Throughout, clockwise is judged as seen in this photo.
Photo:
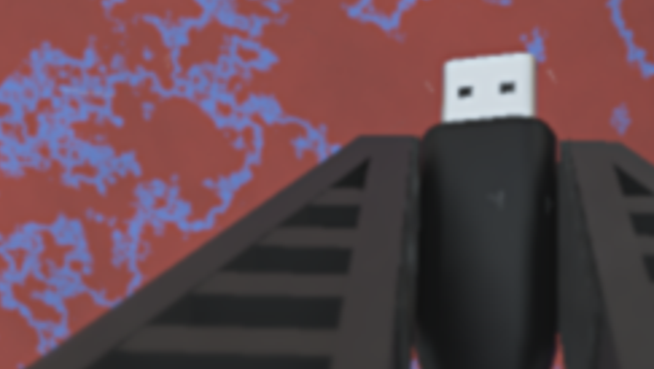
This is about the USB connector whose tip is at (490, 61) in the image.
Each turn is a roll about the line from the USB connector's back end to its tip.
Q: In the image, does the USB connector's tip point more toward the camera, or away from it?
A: away

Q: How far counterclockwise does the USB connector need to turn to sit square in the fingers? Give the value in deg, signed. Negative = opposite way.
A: -15
